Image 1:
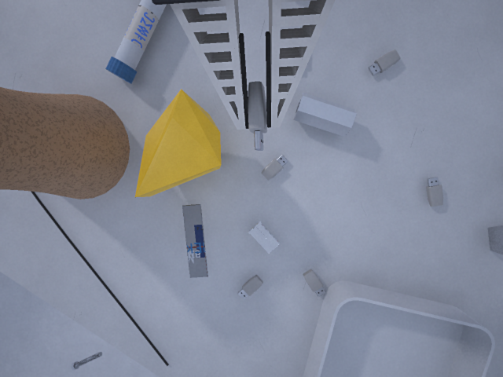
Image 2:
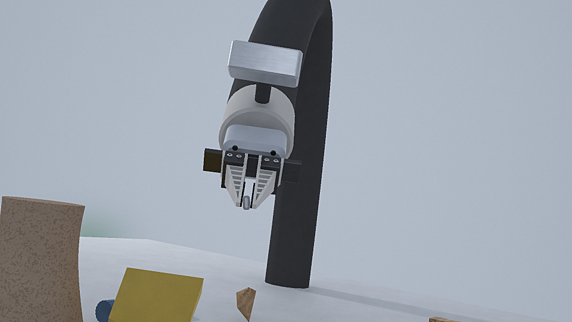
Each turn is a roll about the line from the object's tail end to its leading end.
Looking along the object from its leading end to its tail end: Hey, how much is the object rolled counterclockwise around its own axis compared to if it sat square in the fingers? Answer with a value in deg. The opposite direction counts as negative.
10
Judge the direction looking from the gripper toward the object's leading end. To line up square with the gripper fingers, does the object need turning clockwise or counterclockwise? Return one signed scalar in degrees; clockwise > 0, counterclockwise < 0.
-10
